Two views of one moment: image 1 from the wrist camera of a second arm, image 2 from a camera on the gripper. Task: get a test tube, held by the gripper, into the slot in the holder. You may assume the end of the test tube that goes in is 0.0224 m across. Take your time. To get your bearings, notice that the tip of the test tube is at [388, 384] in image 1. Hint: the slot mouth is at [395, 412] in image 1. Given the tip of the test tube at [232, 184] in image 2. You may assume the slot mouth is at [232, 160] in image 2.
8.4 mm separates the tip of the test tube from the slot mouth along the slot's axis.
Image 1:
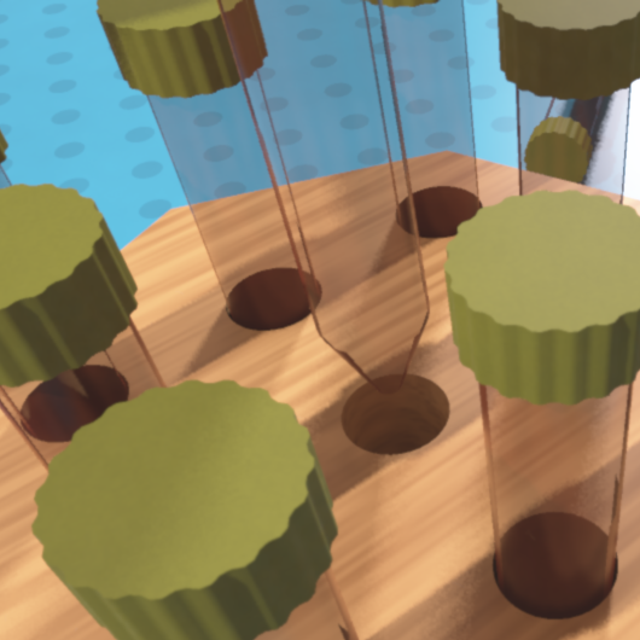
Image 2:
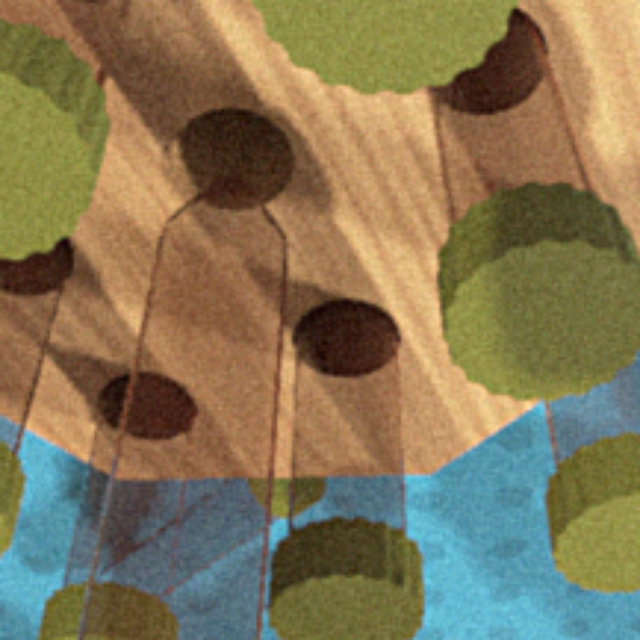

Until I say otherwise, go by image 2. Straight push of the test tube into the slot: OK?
Yes. It's lined up and straight, so guide it straight in.
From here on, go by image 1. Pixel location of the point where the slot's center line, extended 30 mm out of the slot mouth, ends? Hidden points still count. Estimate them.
[373, 308]
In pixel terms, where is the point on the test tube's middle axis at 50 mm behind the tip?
[341, 178]
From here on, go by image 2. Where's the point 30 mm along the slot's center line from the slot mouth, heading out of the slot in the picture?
[221, 256]
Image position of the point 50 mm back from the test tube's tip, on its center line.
[207, 370]
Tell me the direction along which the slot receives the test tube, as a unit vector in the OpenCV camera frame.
[0.11, -0.72, 0.69]
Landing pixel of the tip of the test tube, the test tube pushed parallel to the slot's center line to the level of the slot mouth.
[234, 160]
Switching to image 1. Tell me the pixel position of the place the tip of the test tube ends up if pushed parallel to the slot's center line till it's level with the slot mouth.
[394, 411]
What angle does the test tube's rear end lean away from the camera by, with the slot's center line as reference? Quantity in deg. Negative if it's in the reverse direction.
0
